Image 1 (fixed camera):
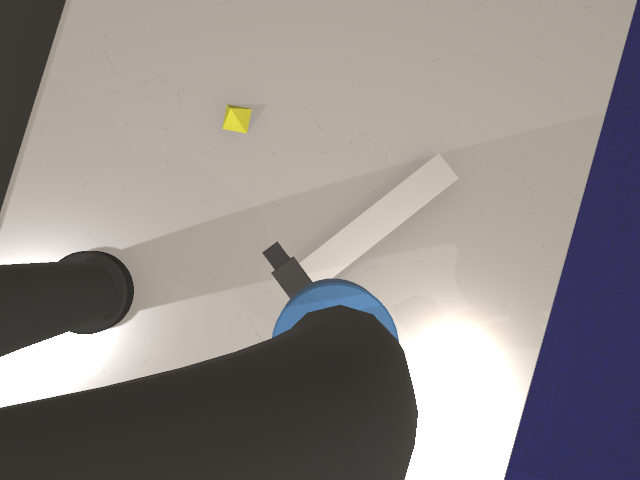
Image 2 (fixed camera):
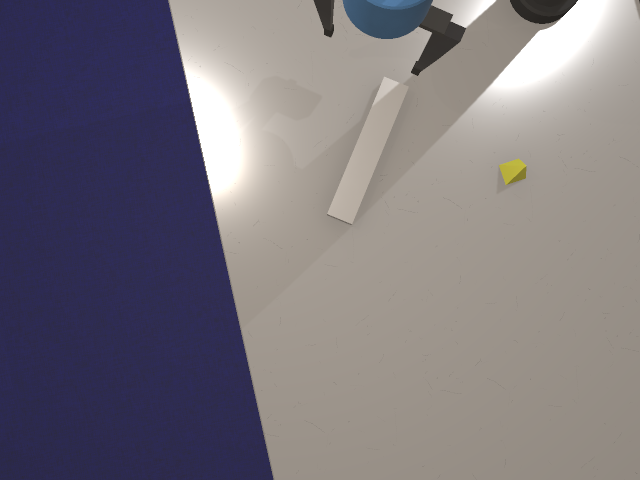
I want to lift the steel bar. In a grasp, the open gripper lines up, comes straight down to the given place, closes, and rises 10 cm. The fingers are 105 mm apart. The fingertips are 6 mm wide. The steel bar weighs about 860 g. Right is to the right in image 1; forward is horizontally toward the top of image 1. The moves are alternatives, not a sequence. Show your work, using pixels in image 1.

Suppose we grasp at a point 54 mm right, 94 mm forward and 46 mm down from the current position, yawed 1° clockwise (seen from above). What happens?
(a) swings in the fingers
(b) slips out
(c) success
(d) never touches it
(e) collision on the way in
Open fingertips: (349, 184) and (405, 260)
Their height above the table: 7 mm
Way in: clear.
The fingers overlap it by 9 mm from their tips.
Width at the pads: 34 mm
Once gripped, the pads press on it head-on.
Weight: about 860 g
Center of mass: (377, 221), 1 mm horizontally from the middle of where it's gripped
The pads can hold that.
Answer: c

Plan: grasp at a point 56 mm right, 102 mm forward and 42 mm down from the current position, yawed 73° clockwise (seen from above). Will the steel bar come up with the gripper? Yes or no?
Open fingertips: (352, 254) and (408, 176)
Their height above the table: 12 mm
Way in: a finger hits the steel bar at (413, 177).
Answer: No

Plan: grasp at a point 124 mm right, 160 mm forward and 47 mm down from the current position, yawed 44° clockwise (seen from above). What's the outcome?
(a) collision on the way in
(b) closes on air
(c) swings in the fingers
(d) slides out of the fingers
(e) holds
Open fingertips: (435, 210) and (446, 116)
Their height above the table: 7 mm
Way in: clear.
The fingers overlap it by 9 mm from their tips.
They meet a corner or a slope.
That's too steep for friction to hold.
Answer: d

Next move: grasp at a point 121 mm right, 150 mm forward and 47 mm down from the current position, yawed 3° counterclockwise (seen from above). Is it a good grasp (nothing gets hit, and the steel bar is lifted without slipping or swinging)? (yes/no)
Open fingertips: (407, 135) and (469, 208)
Their height above the table: 7 mm
Way in: clear.
The fingers overlap it by 10 mm from their tips.
Width at the pads: 35 mm
Once gripped, the pads press on it head-on.
Weight: about 860 g
Center of mass: (377, 221), 87 mm horizontally from the middle of where it's gripped
That's more twist than the pads can resist.
Answer: no

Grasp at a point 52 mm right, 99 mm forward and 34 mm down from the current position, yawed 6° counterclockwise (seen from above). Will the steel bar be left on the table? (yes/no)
Open fingertips: (344, 181) and (409, 253)
Their height above the table: 20 mm
Way in: clear.
Between the pads: nothing. They close 4 mm short of it.
Answer: yes

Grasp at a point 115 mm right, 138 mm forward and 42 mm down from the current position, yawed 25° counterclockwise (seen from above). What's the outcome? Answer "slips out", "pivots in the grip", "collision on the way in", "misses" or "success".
Open fingertips: (391, 159) and (476, 204)
Their height above the table: 11 mm
Way in: clear.
The fingers overlap it by 5 mm from their tips.
Width at the pads: 41 mm
Once gripped, the pads press on it about 25° from head-on.
Weight: about 860 g
Center of mass: (377, 221), 74 mm horizontally from the middle of where it's gripped
That's more twist than the pads can resist.
Answer: pivots in the grip

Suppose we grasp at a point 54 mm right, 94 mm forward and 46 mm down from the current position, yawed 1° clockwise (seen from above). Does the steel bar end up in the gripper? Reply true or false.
Open fingertips: (349, 183) and (405, 260)
Their height above the table: 7 mm
Way in: clear.
The fingers overlap it by 9 mm from their tips.
Width at the pads: 34 mm
Once gripped, the pads press on it head-on.
Weight: about 860 g
Center of mass: (377, 221), 1 mm horizontally from the middle of where it's gripped
The pads can hold that.
Answer: true
